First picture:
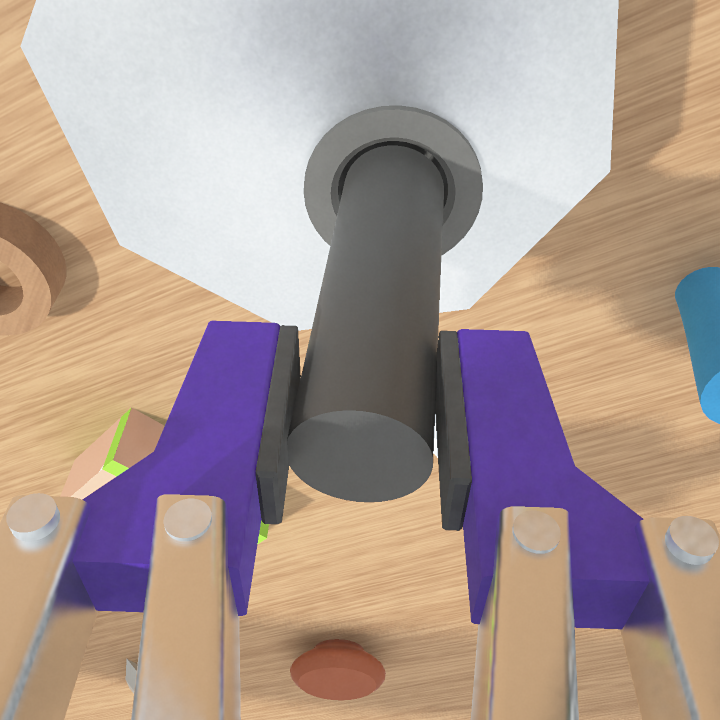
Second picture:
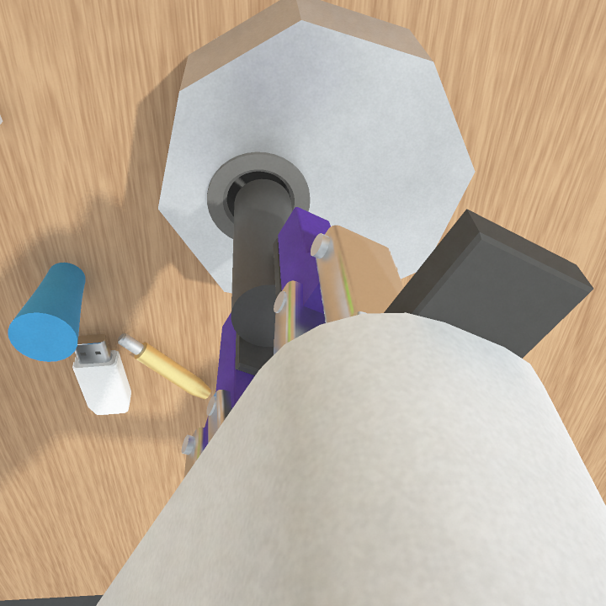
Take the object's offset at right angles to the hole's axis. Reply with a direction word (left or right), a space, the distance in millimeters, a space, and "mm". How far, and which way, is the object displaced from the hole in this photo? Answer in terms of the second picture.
right 1.2 mm
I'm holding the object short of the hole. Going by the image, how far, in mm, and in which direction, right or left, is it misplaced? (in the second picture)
1.2 mm, right
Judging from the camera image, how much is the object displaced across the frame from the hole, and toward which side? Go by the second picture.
1.2 mm toward the right
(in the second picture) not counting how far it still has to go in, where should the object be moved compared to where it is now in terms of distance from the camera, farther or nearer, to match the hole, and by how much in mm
nearer, 0.8 mm
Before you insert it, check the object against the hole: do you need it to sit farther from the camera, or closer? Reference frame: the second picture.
Closer
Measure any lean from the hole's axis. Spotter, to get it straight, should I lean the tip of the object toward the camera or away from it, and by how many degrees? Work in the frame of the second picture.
Toward the camera, 4°
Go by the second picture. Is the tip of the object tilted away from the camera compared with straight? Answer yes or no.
yes
